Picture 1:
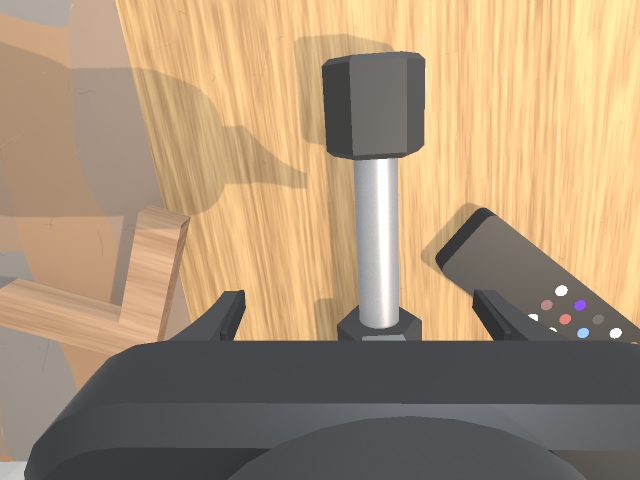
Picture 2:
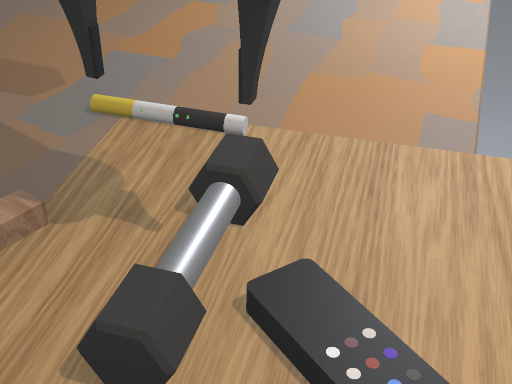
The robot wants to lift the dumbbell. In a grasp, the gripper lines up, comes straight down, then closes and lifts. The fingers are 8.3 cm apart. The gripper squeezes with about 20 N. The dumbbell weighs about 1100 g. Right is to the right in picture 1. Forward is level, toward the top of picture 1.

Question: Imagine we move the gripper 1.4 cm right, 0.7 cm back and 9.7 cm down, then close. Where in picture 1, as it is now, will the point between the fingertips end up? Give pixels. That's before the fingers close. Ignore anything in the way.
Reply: [371, 235]

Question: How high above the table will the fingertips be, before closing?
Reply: 1.9 cm

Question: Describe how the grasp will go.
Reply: It's held firmly, and lifts cleanly.

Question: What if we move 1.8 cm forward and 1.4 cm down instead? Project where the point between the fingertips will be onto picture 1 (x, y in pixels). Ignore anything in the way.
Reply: [357, 238]

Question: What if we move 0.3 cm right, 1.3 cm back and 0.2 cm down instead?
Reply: [363, 327]

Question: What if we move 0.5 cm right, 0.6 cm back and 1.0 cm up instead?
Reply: [373, 327]

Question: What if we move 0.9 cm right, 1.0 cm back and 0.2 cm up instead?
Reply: [381, 324]
